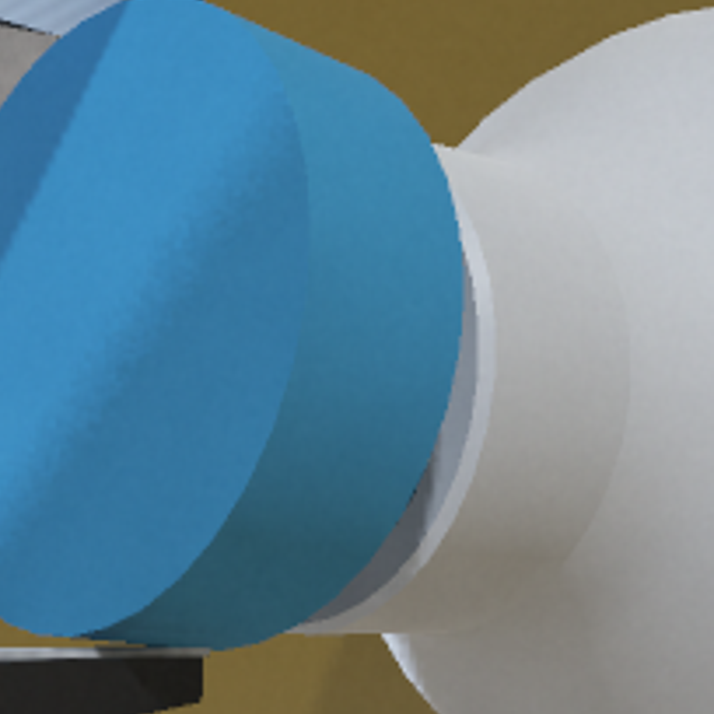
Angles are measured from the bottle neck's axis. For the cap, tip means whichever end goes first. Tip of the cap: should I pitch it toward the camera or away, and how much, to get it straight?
Toward, 2°
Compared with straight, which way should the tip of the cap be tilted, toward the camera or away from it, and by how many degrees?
Toward the camera, 2°
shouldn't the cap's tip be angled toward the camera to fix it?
yes
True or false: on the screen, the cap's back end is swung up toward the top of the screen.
True
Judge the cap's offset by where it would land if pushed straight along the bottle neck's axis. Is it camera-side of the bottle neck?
Yes.
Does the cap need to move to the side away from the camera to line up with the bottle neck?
Yes
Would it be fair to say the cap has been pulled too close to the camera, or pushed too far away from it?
pulled
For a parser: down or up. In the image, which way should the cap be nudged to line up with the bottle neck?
down
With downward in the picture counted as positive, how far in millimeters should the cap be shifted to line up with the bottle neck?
+1.5 mm
